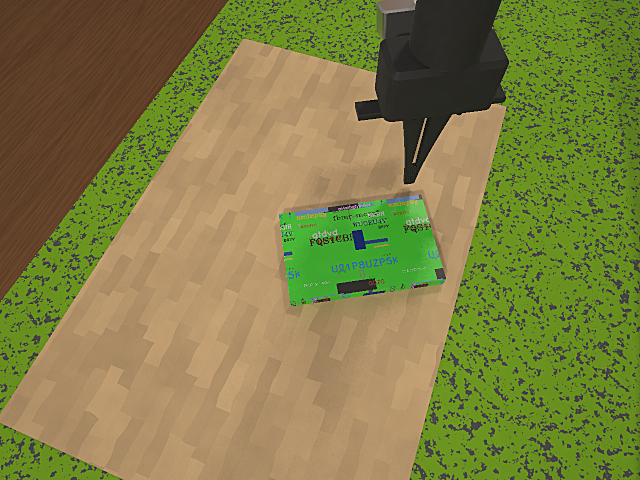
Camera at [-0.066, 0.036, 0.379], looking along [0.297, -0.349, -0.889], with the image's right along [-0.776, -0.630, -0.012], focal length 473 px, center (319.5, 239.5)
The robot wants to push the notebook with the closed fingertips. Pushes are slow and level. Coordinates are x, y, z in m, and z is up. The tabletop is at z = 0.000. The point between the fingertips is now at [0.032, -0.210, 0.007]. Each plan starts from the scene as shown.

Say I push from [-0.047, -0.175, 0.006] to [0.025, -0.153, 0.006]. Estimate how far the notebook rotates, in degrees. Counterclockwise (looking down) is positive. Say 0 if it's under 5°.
16

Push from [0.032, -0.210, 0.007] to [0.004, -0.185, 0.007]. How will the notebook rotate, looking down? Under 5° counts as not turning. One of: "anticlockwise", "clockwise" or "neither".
clockwise

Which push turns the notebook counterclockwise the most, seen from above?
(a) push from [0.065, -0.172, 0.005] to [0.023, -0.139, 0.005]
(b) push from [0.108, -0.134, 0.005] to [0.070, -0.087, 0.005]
(b)

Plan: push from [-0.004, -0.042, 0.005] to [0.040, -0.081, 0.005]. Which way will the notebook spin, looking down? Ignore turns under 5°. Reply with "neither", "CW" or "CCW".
CW

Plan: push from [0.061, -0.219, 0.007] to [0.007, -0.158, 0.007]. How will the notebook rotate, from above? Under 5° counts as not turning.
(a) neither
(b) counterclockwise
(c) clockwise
c

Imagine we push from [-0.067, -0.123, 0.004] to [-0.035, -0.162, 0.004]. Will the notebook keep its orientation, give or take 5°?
No.

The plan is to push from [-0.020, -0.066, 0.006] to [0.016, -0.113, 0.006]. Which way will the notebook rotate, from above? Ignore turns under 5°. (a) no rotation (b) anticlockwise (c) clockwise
a

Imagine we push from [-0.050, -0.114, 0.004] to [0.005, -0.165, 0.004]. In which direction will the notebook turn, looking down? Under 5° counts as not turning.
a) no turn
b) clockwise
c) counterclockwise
c

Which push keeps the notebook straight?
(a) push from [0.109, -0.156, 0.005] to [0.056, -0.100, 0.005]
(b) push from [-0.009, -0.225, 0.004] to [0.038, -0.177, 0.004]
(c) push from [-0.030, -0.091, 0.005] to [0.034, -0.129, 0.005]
(c)

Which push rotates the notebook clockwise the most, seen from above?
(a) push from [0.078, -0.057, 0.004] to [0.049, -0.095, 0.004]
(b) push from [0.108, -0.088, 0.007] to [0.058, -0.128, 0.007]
(b)

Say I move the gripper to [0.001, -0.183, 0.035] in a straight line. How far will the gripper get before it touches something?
All the way
